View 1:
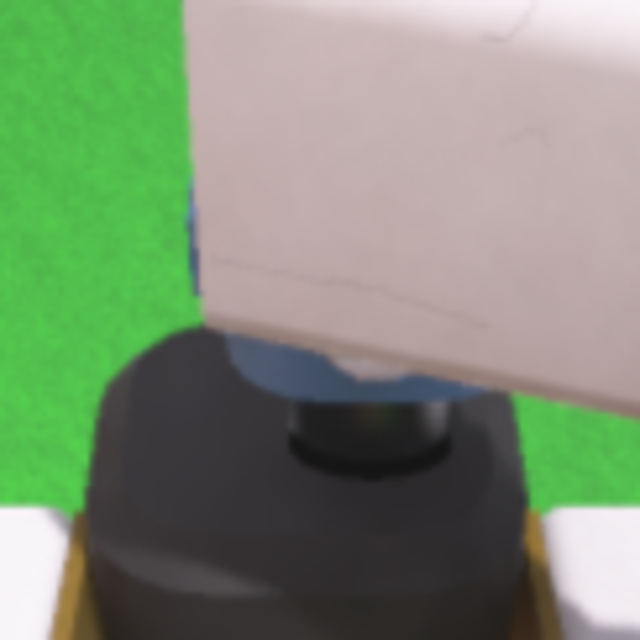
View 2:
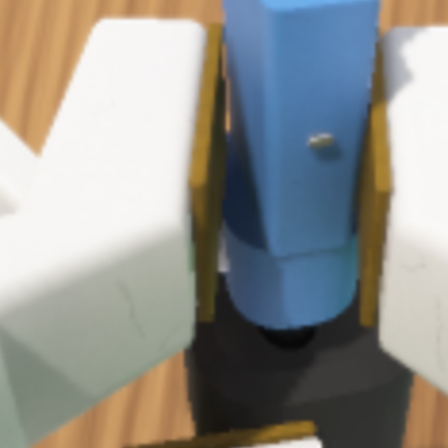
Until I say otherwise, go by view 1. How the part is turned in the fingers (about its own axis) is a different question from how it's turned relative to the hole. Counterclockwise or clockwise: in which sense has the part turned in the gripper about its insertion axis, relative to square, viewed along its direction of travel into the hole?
Counterclockwise

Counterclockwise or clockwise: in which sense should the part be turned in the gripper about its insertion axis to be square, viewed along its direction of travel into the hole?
Clockwise

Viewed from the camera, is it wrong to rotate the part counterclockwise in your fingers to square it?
Yes
